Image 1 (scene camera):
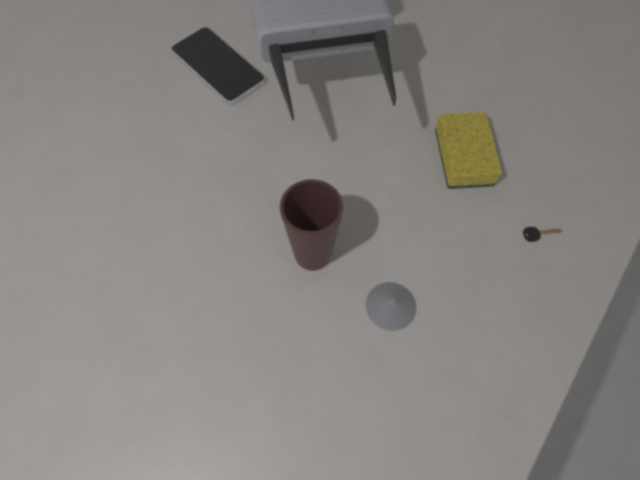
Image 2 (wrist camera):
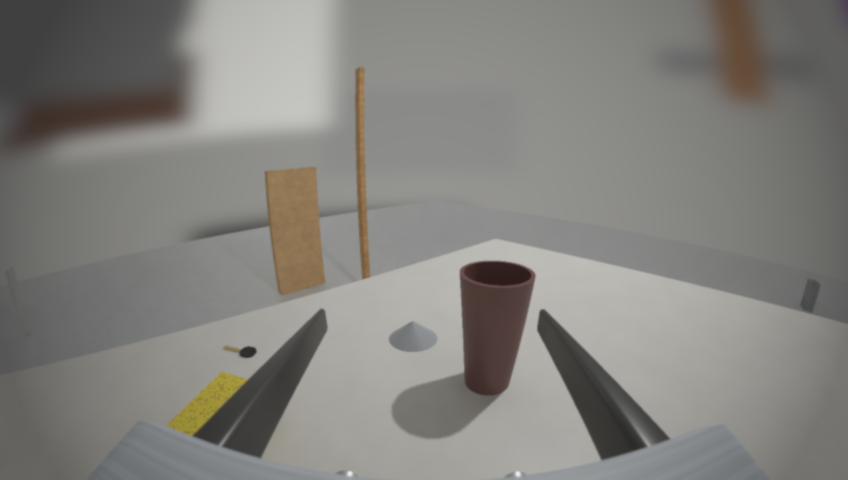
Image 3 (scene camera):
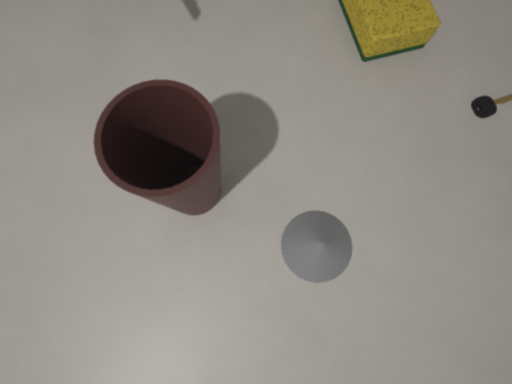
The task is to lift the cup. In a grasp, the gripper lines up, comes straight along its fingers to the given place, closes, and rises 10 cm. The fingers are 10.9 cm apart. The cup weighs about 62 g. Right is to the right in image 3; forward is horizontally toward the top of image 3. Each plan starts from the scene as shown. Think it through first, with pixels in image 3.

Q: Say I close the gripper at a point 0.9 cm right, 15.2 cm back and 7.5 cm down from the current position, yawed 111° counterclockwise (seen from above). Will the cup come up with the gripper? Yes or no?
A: Open fingertips: (160, 165) and (268, 285)
Their height above the table: 5.2 cm
Way in: a finger hits the cup at (141, 176).
Answer: No

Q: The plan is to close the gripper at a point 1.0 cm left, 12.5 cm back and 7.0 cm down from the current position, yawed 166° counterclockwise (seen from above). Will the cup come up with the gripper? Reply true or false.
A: Open fingertips: (101, 192) and (264, 172)
Their height above the table: 5.7 cm
Way in: clear.
The fingers overlap it by 1.8 cm from their tips.
Width at the pads: 4.9 cm
Once gripped, the pads press on it about 20° from head-on.
Weight: about 62 g
Center of mass: (180, 169)
The pads can hold that.
Answer: true
